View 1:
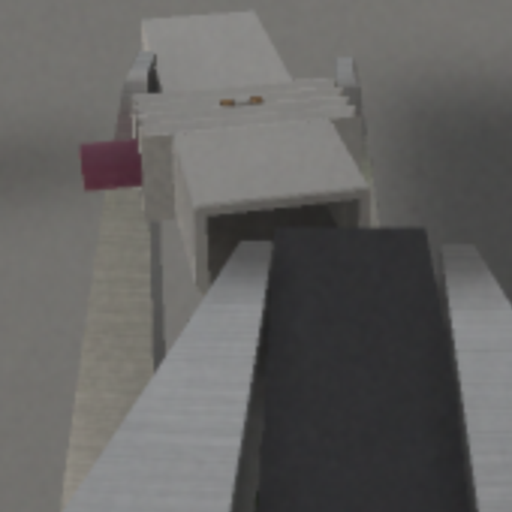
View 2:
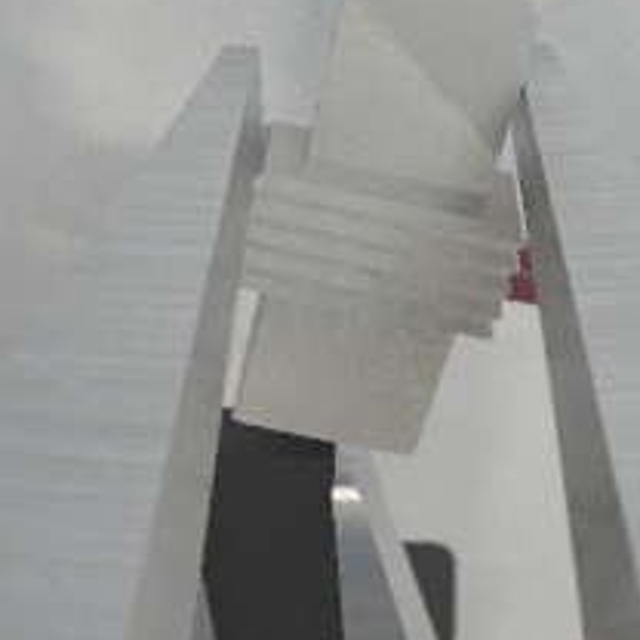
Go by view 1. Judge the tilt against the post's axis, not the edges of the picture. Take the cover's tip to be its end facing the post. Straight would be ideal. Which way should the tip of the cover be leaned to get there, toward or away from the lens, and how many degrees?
Toward the lens, 4°

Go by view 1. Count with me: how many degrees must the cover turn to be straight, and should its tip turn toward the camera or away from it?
4 degrees, toward the camera.

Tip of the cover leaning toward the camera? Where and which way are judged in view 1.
No

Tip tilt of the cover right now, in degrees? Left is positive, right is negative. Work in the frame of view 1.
-14°

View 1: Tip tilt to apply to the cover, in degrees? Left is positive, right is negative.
+14°

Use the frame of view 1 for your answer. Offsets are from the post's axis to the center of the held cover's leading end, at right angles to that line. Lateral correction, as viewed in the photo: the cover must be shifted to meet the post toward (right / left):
Right

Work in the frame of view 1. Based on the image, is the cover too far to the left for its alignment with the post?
Yes

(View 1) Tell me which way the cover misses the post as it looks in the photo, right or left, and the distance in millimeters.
Left, 8 millimeters
